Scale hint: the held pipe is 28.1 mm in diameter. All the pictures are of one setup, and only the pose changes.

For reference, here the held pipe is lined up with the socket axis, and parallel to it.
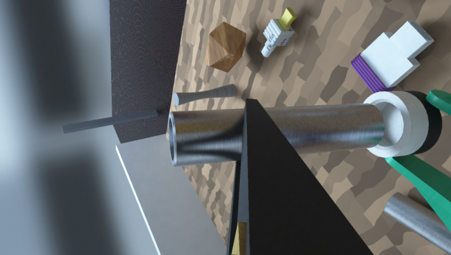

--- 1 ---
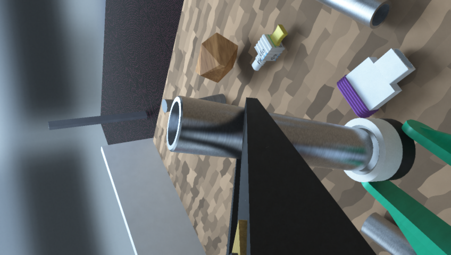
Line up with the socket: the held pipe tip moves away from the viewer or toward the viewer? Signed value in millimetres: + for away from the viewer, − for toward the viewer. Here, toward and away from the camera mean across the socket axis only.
0.0
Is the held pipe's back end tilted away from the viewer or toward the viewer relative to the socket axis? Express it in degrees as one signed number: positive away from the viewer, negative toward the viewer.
-5
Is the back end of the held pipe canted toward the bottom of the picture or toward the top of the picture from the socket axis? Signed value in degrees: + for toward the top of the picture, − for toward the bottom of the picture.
7
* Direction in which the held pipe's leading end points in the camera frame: [0.91, 0.14, 0.38]
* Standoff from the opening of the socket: 3.4 mm

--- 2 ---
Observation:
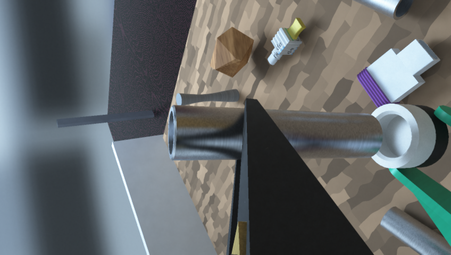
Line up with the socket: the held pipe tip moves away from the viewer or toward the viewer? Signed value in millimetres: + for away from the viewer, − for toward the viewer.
-0.1
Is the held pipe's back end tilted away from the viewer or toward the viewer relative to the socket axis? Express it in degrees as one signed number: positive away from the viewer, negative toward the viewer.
0
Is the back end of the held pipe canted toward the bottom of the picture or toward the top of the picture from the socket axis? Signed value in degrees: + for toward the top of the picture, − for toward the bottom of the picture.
0
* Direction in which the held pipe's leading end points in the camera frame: [0.95, 0.02, 0.30]
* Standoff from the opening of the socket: 19.4 mm

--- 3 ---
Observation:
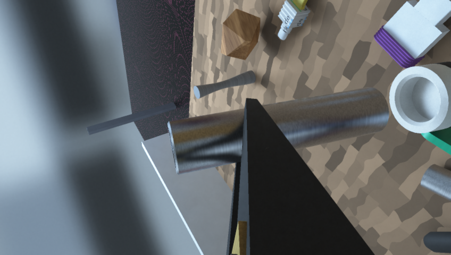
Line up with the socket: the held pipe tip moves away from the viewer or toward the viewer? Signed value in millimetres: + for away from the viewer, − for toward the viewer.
-1.8
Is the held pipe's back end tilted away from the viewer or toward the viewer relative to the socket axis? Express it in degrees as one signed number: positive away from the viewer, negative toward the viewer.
0
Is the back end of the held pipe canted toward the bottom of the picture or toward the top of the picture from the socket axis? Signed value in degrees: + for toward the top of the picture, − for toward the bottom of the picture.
0
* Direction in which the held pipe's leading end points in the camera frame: [0.96, -0.18, 0.22]
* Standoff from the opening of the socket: 31.5 mm

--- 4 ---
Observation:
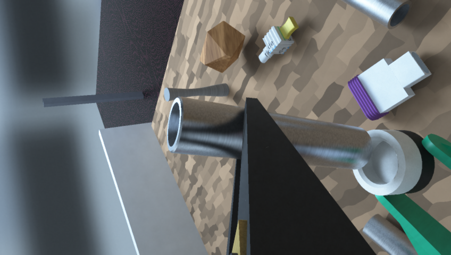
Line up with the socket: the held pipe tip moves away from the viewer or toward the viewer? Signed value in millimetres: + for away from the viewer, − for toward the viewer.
-6.9
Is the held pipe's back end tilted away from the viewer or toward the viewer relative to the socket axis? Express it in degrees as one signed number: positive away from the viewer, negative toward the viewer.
-5
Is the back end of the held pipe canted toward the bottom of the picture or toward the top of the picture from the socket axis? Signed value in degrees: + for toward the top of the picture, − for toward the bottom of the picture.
6
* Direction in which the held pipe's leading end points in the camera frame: [0.91, 0.13, 0.39]
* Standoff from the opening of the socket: 10.2 mm

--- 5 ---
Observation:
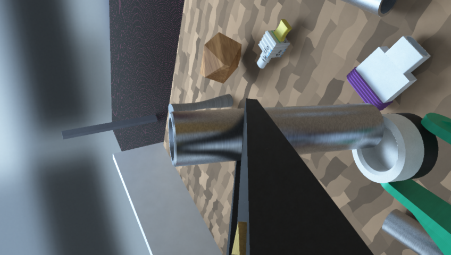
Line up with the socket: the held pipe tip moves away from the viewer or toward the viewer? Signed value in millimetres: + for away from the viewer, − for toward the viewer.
-3.1
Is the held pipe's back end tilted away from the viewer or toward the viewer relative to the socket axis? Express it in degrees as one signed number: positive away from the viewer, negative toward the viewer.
0
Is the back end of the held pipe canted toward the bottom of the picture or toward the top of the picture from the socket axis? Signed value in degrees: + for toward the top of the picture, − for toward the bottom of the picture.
0
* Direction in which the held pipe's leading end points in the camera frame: [0.96, -0.06, 0.28]
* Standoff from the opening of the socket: 2.0 mm
